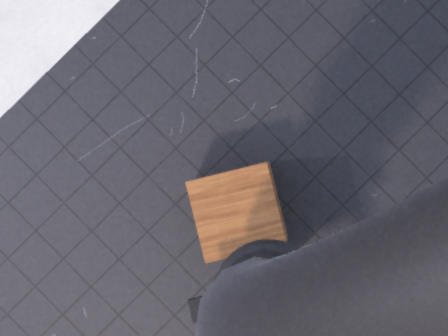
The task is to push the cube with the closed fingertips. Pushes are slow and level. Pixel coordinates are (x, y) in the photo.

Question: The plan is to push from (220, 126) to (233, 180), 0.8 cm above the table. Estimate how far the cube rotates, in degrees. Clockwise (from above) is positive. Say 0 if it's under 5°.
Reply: 0
